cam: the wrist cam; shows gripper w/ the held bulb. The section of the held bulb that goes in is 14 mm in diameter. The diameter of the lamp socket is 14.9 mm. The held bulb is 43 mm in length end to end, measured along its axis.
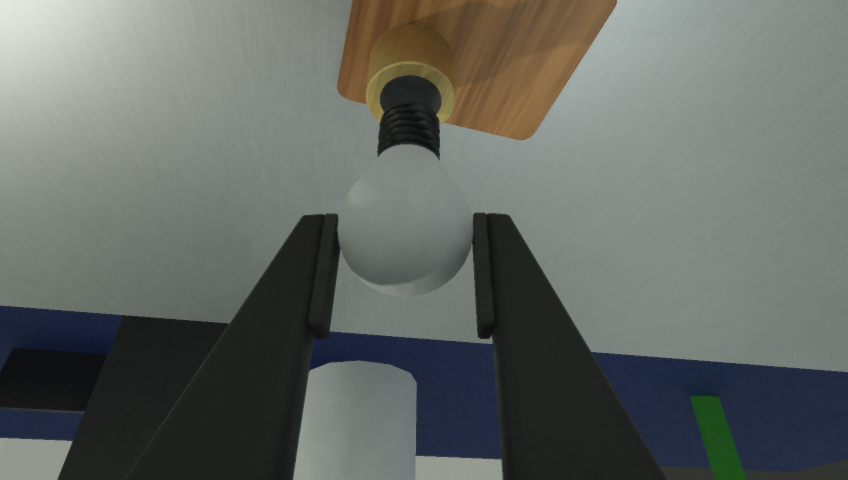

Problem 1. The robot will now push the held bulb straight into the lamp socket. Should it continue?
Yes. It's lined up and straight, so push it straight in.

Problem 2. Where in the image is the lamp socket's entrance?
(410, 101)

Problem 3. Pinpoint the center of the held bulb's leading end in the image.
(409, 123)

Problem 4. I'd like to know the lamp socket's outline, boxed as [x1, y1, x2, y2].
[379, 75, 441, 124]

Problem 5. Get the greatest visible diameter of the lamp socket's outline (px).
62 px

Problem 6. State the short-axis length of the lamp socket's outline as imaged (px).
49 px

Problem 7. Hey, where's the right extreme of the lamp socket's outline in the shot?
(441, 102)

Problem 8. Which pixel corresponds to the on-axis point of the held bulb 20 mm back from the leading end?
(407, 189)

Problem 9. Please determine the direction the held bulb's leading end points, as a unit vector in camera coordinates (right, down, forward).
[0.00, -0.82, 0.57]

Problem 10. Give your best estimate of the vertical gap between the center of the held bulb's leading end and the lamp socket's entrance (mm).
7.6 mm

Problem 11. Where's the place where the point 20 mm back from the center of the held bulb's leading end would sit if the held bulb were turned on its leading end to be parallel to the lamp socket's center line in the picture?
(407, 189)

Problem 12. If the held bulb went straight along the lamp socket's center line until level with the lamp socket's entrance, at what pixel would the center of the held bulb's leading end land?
(410, 101)

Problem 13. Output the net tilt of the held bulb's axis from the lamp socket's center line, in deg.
0 degrees
